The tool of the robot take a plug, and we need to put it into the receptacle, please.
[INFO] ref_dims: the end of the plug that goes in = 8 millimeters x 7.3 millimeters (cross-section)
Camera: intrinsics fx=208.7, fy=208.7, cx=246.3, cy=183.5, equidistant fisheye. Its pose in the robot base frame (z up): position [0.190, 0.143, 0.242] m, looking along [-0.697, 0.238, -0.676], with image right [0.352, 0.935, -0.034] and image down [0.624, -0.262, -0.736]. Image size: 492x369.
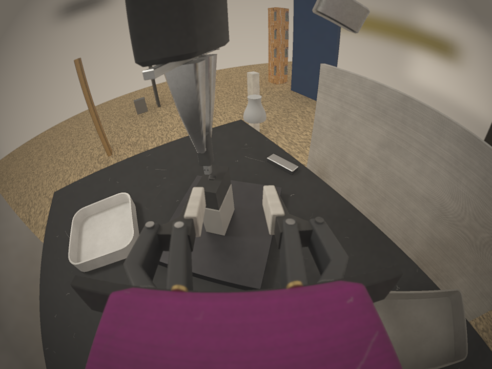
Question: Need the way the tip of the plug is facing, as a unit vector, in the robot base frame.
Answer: [0.14, -0.05, -0.99]

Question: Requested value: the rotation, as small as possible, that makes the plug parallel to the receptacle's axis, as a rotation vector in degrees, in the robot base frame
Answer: [3, 8, 0]

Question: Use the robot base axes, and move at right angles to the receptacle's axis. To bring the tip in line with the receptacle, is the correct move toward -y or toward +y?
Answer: +y

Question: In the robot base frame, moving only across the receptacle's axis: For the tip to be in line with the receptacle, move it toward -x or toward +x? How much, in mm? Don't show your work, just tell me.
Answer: +x, 2 mm

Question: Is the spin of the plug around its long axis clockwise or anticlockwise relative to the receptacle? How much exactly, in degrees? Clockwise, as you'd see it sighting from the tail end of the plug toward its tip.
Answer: Can't tell exactly from this view: somewhere between 6° clockwise and 45° anticlockwise. A closer look or another angle would help.

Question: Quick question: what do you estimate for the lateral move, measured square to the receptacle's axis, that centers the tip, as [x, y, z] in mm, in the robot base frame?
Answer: [1.7, 3.0, 0.0]

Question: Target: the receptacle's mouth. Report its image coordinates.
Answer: (211, 177)

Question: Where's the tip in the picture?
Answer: (208, 172)

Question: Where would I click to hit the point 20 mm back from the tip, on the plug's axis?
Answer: (205, 156)

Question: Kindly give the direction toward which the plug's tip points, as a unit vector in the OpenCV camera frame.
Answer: [0.03, 0.83, 0.56]

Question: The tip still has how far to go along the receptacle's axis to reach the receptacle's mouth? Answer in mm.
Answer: 7 mm

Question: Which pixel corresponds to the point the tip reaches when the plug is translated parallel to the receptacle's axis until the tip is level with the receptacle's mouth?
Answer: (208, 177)

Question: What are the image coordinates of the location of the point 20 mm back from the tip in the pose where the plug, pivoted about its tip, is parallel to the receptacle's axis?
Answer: (205, 157)
